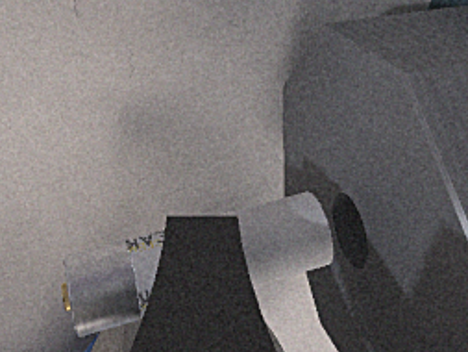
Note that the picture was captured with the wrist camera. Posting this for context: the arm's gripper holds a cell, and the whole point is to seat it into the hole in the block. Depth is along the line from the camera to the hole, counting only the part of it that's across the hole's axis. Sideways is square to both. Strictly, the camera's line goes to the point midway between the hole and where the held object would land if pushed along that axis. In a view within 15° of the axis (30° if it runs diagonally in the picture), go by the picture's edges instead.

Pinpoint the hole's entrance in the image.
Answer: (349, 229)

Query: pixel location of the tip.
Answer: (318, 227)

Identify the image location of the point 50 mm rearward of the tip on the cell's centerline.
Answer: (70, 295)

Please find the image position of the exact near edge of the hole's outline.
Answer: (364, 227)

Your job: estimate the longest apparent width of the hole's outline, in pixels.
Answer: 79 px

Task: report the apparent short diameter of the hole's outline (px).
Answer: 29 px

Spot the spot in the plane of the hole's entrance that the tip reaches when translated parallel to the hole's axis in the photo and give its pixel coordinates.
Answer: (347, 221)

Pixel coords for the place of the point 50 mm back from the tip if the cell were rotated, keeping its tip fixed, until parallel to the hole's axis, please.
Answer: (67, 280)

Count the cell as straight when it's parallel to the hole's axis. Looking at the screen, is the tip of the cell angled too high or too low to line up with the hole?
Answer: Too high

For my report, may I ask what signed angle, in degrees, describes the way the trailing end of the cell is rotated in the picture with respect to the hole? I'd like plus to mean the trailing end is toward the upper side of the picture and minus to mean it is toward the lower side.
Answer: -3°
